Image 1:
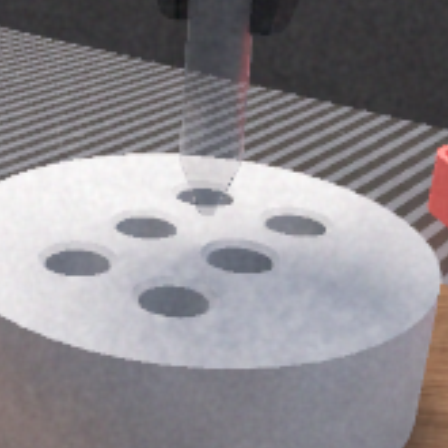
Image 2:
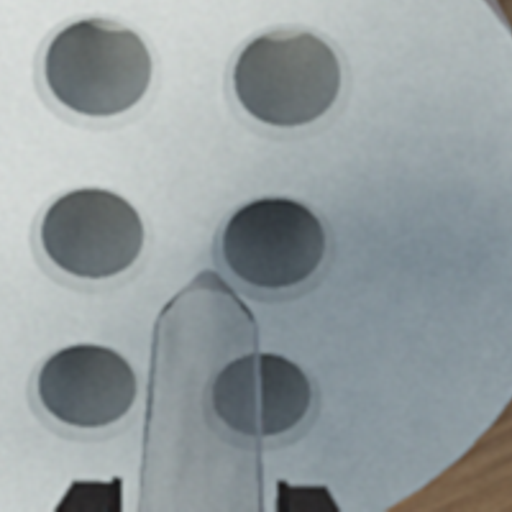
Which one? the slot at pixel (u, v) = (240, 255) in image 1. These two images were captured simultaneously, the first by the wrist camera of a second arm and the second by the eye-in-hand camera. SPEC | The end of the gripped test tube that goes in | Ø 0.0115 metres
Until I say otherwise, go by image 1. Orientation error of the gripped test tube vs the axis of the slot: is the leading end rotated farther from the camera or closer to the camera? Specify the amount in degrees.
0 degrees

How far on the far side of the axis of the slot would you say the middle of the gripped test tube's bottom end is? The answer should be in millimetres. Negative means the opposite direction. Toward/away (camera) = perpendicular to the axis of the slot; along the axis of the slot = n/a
3.6

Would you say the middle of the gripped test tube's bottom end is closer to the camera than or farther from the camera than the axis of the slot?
farther

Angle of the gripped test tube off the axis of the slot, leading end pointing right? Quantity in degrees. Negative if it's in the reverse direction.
0
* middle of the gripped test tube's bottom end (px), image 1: (206, 213)
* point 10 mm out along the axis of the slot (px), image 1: (244, 206)
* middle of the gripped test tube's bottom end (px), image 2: (207, 280)
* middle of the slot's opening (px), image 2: (274, 249)
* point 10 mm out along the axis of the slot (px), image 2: (277, 298)
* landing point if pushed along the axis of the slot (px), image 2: (208, 248)
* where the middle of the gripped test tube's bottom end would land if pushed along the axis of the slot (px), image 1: (203, 244)
